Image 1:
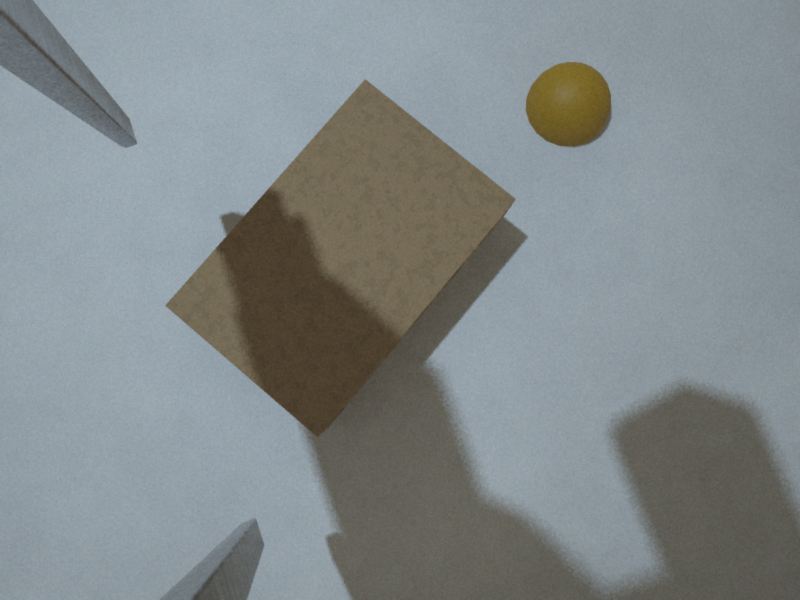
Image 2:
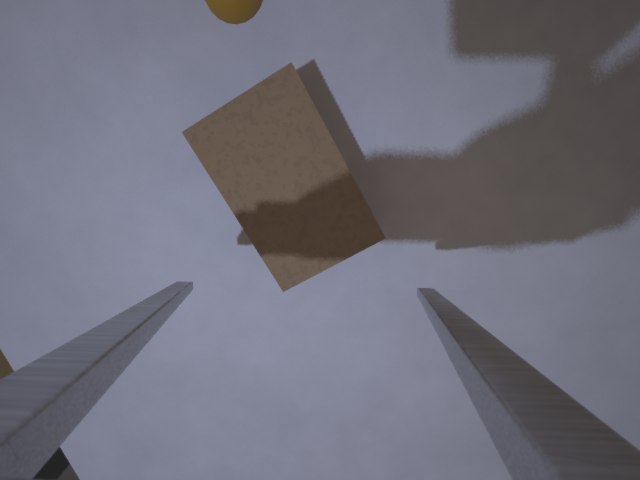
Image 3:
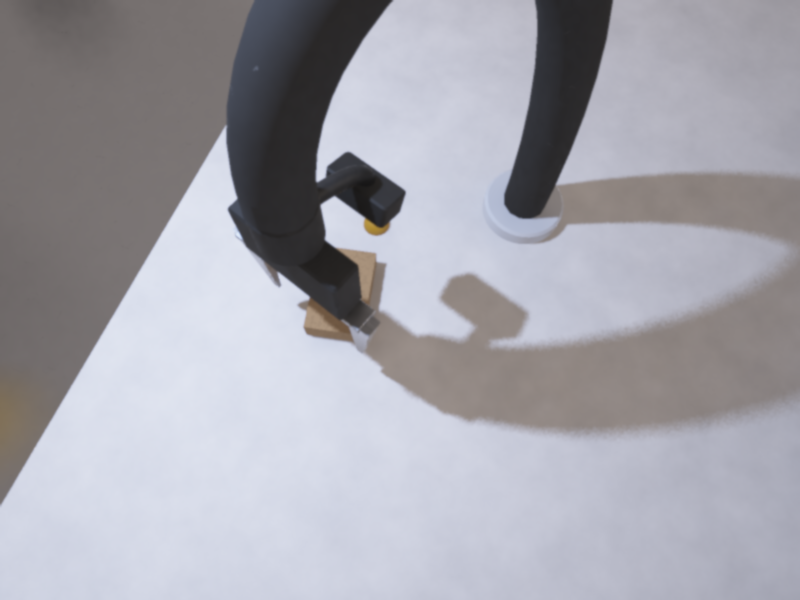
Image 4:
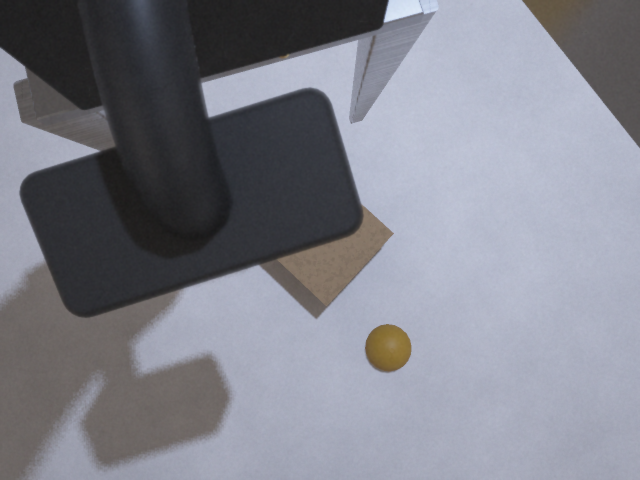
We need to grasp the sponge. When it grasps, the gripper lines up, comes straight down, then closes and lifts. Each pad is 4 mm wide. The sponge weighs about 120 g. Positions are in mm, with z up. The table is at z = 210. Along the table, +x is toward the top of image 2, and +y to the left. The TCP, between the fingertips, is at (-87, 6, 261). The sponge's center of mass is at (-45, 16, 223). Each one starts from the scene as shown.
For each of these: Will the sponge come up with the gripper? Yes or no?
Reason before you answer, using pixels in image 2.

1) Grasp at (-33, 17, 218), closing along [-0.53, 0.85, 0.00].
Open fingertips: (213, 209) and (372, 104)
Their height above the table: 8 mm
Way in: clear.
The fingers overlap it by 18 mm from their tips.
Width at the pads: 60 mm
Once gripped, the pads press on it head-on.
Weight: about 120 g
Center of mass: (289, 184), 11 mm horizontally from the middle of where it's gripped
The pads can hold that.
Answer: Yes

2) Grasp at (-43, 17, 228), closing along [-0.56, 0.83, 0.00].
Open fingertips: (210, 235) and (371, 122)
Their height above the table: 18 mm
Way in: clear.
The fingers overlap it by 8 mm from their tips.
Width at the pads: 60 mm
Once gripped, the pads press on it about 5° from head-on.
Weight: about 120 g
Center of mass: (289, 184), 3 mm horizontally from the middle of where it's gripped
The pads can hold that.
Answer: Yes

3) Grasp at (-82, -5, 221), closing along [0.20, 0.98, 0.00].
Open fingertips: (240, 232) and (418, 269)
Their height above the table: 11 mm
Way in: clear.
The fingers overlap it by 15 mm from their tips.
They meet a corner or a slope.
That's too steep for friction to hold.
Answer: No

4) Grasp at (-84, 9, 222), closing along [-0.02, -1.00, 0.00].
Open fingertips: (213, 253) and (395, 257)
Their height above the table: 12 mm
Way in: clear.
The fingers overlap it by 14 mm from their tips.
They meet a corner or a slope.
That's too steep for friction to hold.
Answer: No

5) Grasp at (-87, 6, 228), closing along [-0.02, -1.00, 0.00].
Open fingertips: (216, 261) and (402, 266)
Their height above the table: 18 mm
Way in: clear.
The fingers overlap it by 8 mm from their tips.
They meet a corner or a slope.
That's too steep for friction to hold.
Answer: No

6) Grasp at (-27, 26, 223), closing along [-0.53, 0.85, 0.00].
Open fingertips: (193, 200) and (355, 91)
Their height above the table: 13 mm
Way in: clear.
The fingers overlap it by 13 mm from their tips.
Width at the pads: 60 mm
Once gripped, the pads press on it head-on.
Weight: about 120 g
Center of mass: (289, 184), 20 mm horizontally from the middle of where it's gripped
The pads can hold that.
Answer: Yes

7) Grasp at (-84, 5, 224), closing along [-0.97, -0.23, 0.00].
Open fingertips: (289, 164) and (332, 336)
Their height above the table: 14 mm
Way in: a finger hits the sponge at (290, 164).
Answer: No

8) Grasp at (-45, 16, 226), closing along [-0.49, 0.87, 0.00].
Open fingertips: (208, 231) and (376, 135)
Their height above the table: 16 mm
Way in: clear.
The fingers overlap it by 10 mm from their tips.
Width at the pads: 59 mm
Once gripped, the pads press on it head-on.
Weight: about 120 g
Center of mass: (289, 184), 1 mm horizontally from the middle of where it's gripped
The pads can hold that.
Answer: Yes
